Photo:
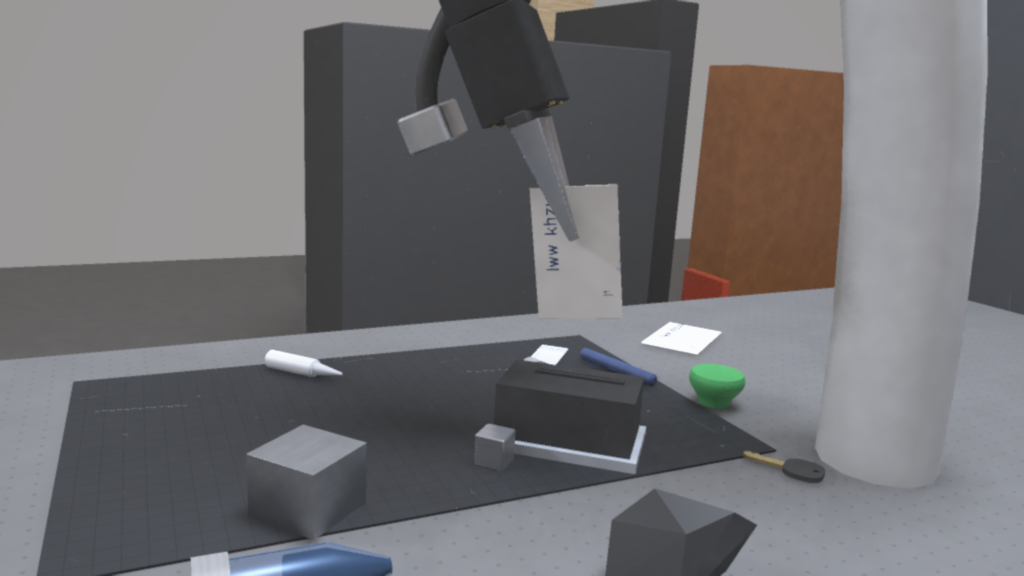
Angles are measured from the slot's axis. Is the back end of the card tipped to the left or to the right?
left
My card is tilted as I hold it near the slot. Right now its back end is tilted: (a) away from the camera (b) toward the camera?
b
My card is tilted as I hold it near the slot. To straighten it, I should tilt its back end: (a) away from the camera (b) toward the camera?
a
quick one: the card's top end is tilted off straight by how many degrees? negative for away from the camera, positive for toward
+4°
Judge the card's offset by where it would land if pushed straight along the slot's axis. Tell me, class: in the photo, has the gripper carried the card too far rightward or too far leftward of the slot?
It has carried it too far leftward.
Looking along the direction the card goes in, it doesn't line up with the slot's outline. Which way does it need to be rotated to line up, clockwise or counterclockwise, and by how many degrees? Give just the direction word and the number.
clockwise 4
